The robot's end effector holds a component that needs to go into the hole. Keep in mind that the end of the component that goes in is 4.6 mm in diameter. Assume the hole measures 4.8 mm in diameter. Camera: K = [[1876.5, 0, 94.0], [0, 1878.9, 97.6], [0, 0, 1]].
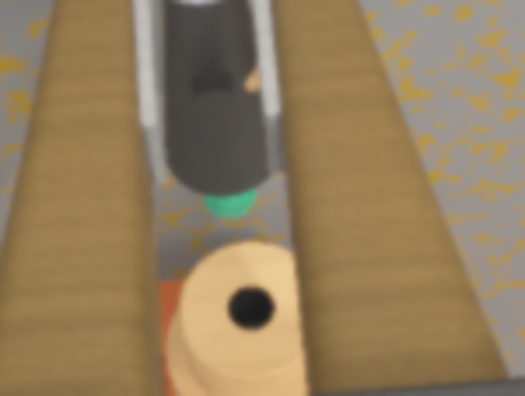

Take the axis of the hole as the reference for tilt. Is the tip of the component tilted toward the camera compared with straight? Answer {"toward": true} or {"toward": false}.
{"toward": true}
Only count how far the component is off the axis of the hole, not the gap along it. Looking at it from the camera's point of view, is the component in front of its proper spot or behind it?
behind
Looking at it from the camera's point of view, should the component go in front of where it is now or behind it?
front
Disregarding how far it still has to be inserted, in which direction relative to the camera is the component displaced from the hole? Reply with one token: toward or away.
away
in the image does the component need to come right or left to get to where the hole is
right
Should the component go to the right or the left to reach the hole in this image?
The right
